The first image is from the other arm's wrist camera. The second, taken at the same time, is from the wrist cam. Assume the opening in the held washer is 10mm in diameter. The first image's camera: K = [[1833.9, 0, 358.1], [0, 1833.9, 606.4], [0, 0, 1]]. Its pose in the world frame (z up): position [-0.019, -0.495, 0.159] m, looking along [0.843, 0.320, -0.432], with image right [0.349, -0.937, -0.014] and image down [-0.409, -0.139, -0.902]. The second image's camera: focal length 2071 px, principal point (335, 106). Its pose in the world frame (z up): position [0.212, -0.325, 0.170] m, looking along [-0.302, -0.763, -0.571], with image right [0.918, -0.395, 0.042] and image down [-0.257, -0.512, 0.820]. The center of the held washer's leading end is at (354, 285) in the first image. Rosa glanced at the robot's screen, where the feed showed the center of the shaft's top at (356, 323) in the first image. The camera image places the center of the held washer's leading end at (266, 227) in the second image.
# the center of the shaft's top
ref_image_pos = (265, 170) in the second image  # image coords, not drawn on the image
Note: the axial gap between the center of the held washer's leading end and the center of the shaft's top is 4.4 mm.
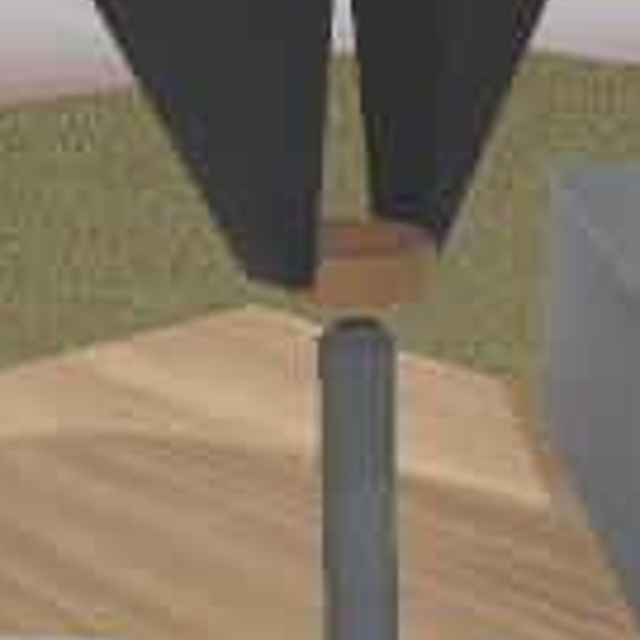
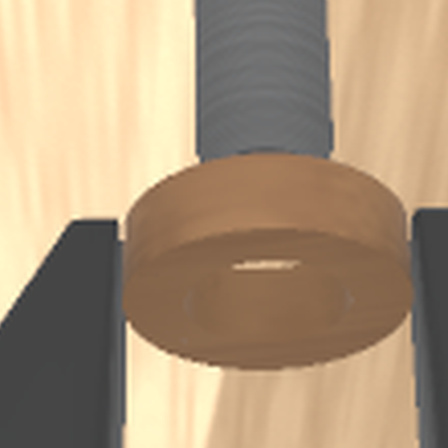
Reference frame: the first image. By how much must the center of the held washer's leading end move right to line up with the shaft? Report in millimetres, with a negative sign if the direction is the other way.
0
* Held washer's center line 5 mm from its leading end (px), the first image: (353, 241)
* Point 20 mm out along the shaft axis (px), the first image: (353, 144)
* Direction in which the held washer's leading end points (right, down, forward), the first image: [0.01, 0.90, 0.44]
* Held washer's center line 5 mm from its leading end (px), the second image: (268, 299)
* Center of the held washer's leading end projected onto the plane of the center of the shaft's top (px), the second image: (264, 168)
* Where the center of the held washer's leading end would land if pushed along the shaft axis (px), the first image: (354, 323)
